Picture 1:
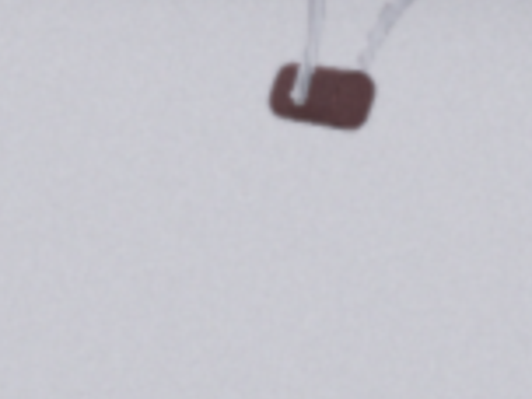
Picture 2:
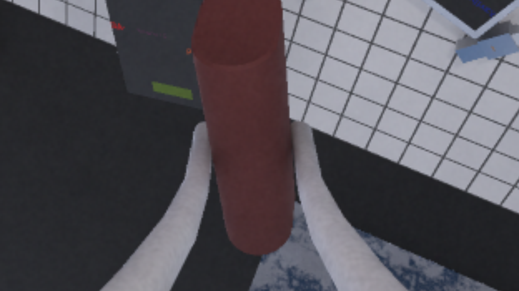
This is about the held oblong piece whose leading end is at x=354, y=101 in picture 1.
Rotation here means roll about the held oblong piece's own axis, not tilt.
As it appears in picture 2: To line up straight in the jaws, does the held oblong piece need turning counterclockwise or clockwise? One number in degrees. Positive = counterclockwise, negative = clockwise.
7
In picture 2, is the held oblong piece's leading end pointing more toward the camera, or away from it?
Away
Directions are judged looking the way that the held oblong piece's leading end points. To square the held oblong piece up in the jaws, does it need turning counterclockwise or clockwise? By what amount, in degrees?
Counterclockwise, 7 deg
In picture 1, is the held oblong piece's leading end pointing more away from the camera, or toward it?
Toward
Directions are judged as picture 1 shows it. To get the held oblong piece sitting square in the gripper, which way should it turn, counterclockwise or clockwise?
Clockwise
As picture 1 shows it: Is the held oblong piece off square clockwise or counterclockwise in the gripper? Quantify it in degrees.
Counterclockwise, 7 deg
